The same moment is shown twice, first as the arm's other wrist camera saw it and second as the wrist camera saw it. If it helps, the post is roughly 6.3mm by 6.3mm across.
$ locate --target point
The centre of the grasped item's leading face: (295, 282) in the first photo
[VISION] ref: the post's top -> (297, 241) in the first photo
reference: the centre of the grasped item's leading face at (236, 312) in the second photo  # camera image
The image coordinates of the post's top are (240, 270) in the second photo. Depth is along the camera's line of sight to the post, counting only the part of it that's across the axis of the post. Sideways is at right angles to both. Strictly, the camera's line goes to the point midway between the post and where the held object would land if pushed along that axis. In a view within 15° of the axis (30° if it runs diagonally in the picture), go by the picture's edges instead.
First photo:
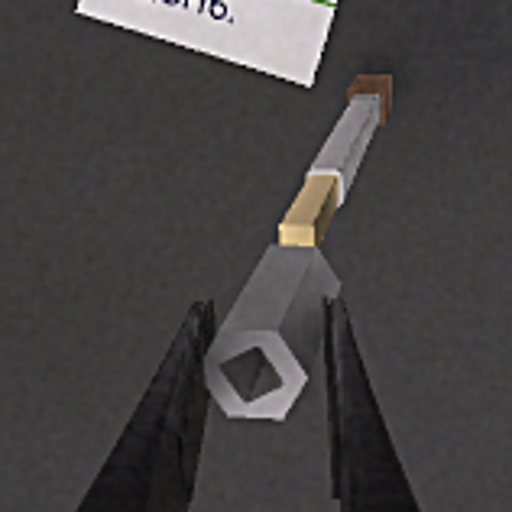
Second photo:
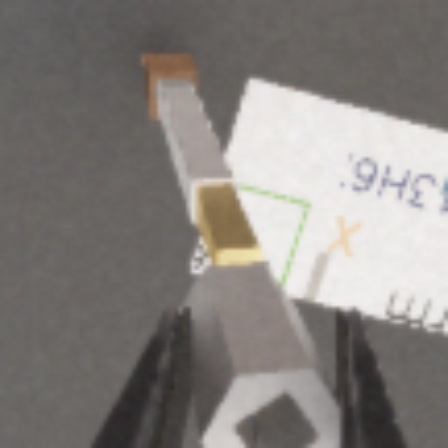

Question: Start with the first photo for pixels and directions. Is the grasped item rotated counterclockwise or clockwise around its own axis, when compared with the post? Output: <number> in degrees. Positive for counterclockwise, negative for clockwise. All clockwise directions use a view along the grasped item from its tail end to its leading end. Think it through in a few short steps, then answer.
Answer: Across its leading end, its midline runs from (271, 246) to (318, 317)
Matched to the post, that would run from (293, 241) to (296, 322)
So it's rolled about 31° counterclockwise
Answer: 31
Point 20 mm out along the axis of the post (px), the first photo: (274, 283)
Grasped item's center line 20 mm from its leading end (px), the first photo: (270, 335)
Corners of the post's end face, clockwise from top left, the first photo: (279, 224), (313, 225), (314, 258), (280, 257)
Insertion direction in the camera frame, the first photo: [0.18, -0.29, 0.94]
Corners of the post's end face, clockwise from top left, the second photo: (217, 250), (262, 247), (263, 289), (218, 293)
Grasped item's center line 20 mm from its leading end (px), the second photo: (259, 381)
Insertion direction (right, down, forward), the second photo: [-0.18, -0.26, 0.95]
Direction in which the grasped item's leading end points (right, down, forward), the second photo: [-0.18, -0.26, 0.95]
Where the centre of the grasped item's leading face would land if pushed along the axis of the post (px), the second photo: (220, 266)
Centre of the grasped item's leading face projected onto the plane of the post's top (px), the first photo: (312, 246)
